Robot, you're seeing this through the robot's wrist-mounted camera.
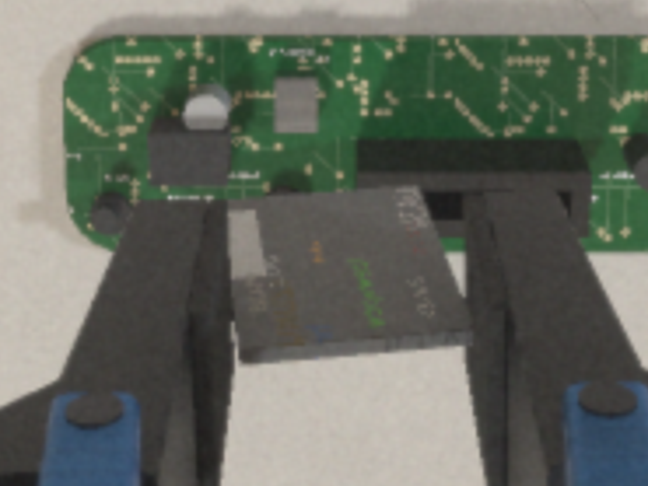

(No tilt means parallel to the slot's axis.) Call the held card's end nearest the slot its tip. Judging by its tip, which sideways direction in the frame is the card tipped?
Left
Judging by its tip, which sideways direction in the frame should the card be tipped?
Right
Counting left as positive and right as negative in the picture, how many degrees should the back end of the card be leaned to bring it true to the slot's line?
7°
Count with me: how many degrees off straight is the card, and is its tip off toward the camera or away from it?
7 degrees, toward the camera.
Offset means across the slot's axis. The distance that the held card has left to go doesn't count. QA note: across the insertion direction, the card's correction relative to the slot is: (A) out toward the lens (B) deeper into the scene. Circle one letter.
B
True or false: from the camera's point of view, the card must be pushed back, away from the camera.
True
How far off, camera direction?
11 mm too close to the camera.
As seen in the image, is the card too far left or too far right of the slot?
Too far left
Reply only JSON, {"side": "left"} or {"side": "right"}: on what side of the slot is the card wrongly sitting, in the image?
{"side": "left"}
